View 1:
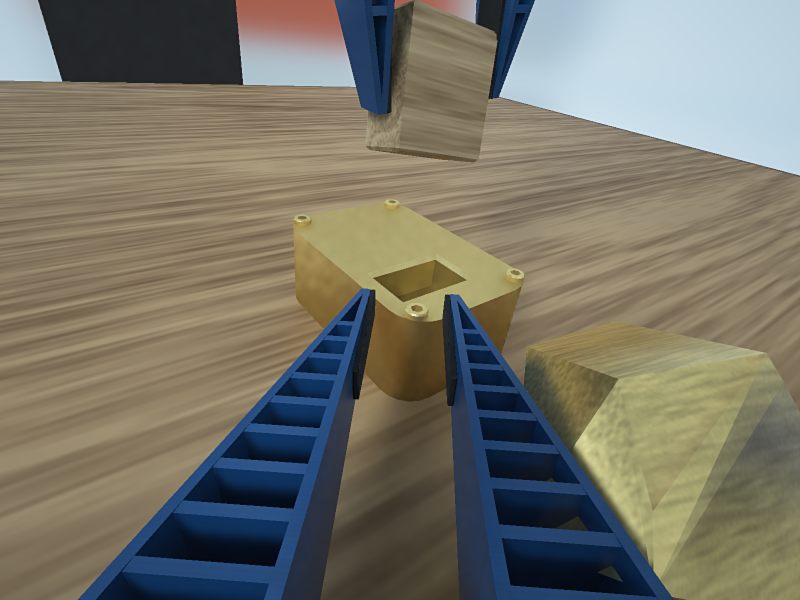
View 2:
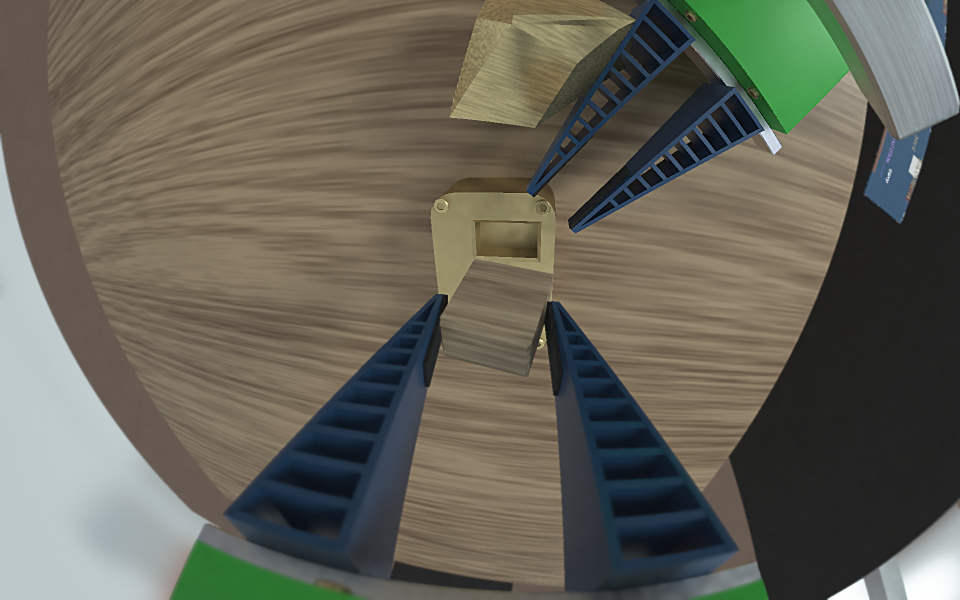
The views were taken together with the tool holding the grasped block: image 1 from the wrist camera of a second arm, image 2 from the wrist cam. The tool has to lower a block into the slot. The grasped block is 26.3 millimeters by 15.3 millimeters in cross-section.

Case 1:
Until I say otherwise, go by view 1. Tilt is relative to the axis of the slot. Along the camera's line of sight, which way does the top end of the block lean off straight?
Away from the camera

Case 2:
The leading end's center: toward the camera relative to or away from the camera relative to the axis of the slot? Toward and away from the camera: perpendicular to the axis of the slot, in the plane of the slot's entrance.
toward

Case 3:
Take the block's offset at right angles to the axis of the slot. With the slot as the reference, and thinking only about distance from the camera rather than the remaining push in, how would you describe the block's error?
Closer to the camera than the target

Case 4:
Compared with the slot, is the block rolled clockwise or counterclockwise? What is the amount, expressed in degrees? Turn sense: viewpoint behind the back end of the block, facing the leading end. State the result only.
clockwise, 3.9°

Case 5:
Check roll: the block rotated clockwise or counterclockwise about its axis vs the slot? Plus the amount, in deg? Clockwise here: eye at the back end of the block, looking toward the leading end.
clockwise, 3.9°

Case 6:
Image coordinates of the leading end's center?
[422, 156]

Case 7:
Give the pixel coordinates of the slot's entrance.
[421, 275]

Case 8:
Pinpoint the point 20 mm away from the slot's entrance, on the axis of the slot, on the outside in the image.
[430, 217]

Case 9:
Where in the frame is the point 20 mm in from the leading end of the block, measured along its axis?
[432, 72]

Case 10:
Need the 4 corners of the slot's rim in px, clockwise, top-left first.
[373, 274], [436, 256], [468, 276], [403, 298]

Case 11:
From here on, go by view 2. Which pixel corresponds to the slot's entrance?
[506, 241]

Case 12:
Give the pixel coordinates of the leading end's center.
[513, 282]

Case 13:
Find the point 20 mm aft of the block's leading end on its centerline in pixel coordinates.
[495, 324]

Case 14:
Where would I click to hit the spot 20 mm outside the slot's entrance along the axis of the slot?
[500, 260]

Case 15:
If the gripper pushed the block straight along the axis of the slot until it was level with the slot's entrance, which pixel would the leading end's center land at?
[522, 240]

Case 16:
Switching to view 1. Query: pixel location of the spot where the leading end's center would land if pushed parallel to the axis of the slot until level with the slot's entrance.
[406, 281]

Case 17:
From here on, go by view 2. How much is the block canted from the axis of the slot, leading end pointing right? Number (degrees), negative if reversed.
+7.1

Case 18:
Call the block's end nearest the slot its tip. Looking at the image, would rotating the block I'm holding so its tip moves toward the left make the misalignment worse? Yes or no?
No
